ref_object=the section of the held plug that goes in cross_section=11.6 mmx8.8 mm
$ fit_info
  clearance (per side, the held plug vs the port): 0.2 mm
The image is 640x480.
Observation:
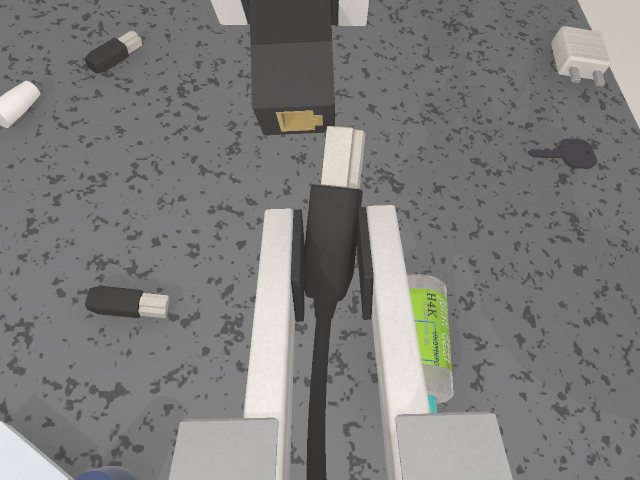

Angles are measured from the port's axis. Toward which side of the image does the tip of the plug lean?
Right
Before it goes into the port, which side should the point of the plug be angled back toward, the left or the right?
It should be angled back toward the left.
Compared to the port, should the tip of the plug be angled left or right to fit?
Left.
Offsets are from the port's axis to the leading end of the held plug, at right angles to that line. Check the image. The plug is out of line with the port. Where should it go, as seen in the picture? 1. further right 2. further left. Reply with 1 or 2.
2
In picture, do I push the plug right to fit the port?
No
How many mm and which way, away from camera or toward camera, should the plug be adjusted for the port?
2 mm toward the camera.
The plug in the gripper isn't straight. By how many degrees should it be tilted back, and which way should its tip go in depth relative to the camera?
13°, tip away from the camera
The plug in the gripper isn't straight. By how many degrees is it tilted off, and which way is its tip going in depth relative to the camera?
13°, tip toward the camera
